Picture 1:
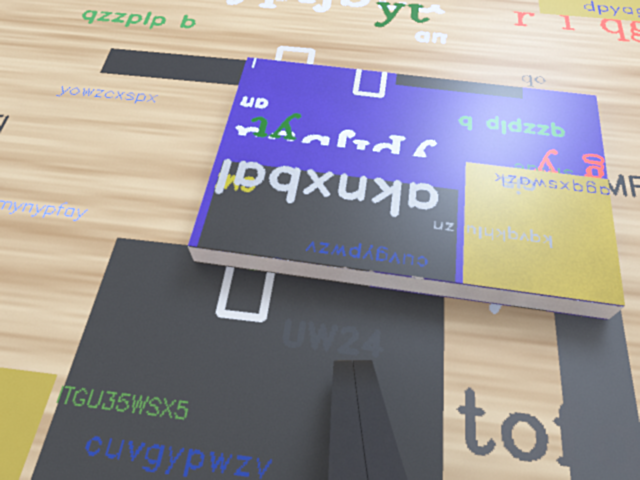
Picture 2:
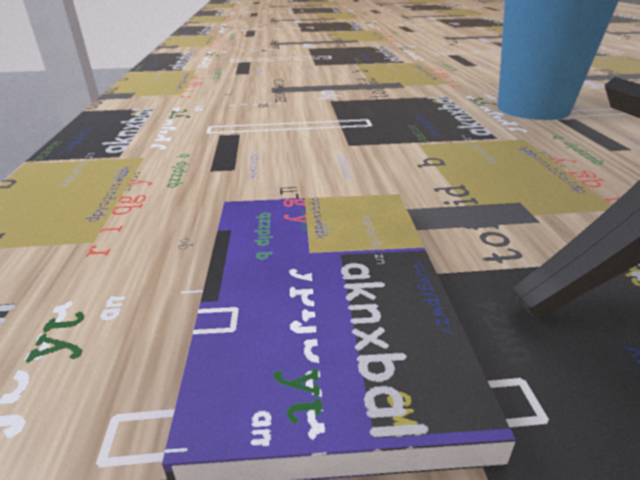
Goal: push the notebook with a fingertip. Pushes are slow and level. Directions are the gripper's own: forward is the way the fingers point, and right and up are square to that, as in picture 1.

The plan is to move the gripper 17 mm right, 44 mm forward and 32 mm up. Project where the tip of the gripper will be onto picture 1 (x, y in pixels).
(397, 207)

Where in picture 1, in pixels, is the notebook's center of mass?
(407, 173)

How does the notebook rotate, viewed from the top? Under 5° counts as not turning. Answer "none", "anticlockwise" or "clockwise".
none
